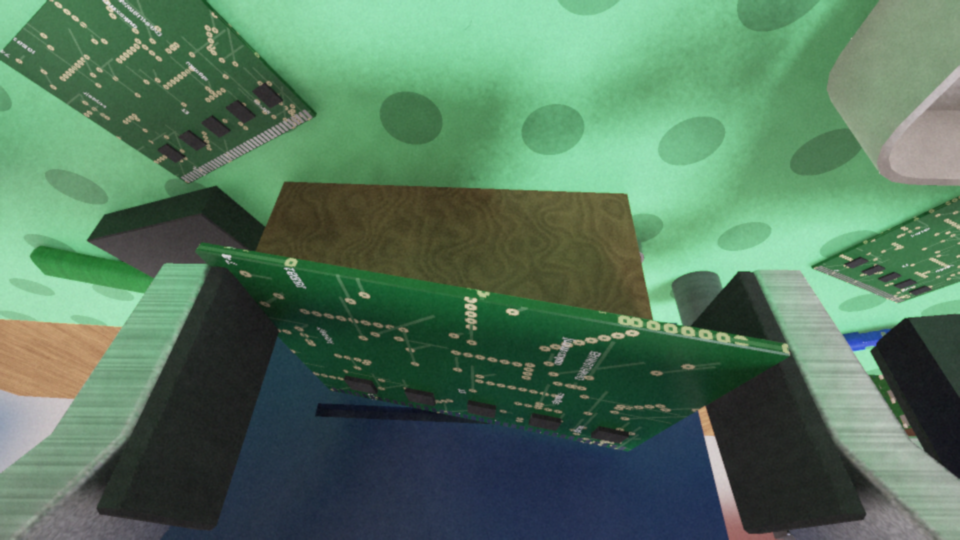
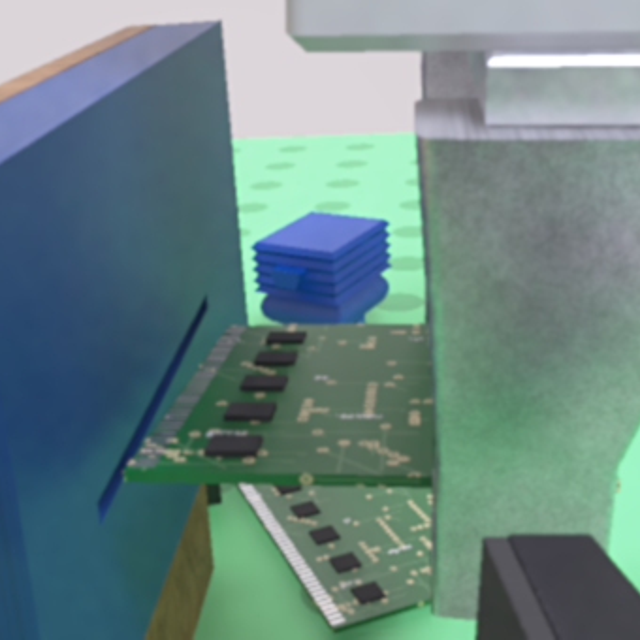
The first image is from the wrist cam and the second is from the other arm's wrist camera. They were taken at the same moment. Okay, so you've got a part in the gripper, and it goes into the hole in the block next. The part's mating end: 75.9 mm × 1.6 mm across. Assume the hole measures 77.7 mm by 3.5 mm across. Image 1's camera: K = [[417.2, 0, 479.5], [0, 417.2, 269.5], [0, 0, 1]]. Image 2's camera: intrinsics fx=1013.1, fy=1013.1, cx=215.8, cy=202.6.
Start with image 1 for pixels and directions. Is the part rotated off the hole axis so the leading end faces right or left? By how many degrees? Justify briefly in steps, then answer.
Leading end at [474, 416]
50 mm back along its center line: [473, 334]
If it were straight, that would be at [473, 334]
The difference has a component of 0.0 px right
At about 6.62 px/mm, that's 0.0 / 6.62 = 0.0 mm
Its tail end leans asin(0.0 / 50) = 0° that way
=> 0°

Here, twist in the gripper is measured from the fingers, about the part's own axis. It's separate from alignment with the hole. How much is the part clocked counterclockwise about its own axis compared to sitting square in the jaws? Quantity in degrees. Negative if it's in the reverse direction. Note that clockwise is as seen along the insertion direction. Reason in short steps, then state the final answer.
Across its leading end, its midline runs from [337, 389] to [621, 446]
Square in the fingers, that would run from [330, 415] to [618, 418]
So it's rolled about 11° clockwise
=> -11

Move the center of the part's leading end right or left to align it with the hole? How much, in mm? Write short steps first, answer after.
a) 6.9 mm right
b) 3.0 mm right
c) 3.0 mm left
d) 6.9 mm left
Leading end at [474, 416], hole at [463, 416]
Gap along the axis ≈ 4.8 mm
Pushed straight in, it lands at [474, 421]
Its miss has a component of 11.6 px right
Scale that way ≈ 3.82 px/mm
Offset = 11.6 / 3.82 = 3.0 mm
=> c

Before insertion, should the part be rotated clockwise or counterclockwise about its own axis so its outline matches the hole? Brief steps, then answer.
Across its leading end, its midline runs from [337, 389] to [621, 446]
Matched to the hole, that would run from [331, 410] to [619, 423]
So it's rolled about 9° clockwise
=> Counterclockwise

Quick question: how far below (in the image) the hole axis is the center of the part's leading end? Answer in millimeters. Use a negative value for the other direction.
1.4

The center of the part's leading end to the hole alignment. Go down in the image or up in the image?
Up
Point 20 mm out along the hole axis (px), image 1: [460, 393]
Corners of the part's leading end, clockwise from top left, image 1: [338, 386], [621, 443], [620, 450], [336, 392]
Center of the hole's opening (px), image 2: [164, 385]
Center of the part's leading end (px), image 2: [187, 386]
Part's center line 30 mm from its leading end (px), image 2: [365, 387]
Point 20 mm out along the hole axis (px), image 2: [278, 385]
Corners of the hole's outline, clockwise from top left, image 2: [206, 293], [208, 308], [100, 524], [97, 502]
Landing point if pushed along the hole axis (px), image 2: [159, 386]

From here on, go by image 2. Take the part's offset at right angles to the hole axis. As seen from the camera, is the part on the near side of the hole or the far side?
near

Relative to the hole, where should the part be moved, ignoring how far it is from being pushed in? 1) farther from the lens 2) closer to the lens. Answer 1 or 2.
1
